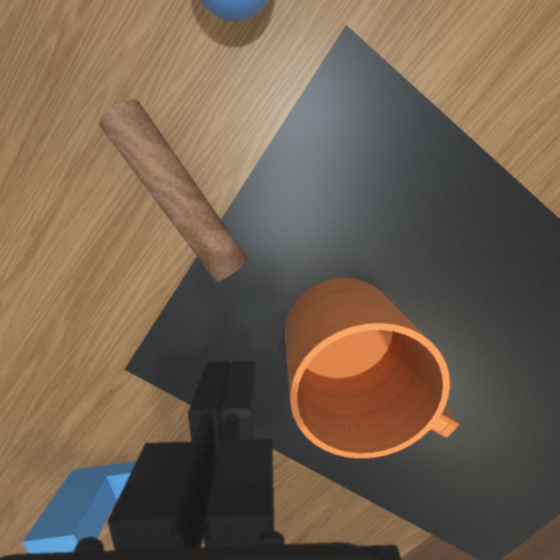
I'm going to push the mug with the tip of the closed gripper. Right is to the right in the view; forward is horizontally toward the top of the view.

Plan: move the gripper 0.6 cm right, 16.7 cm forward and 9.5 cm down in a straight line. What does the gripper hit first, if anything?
The ball
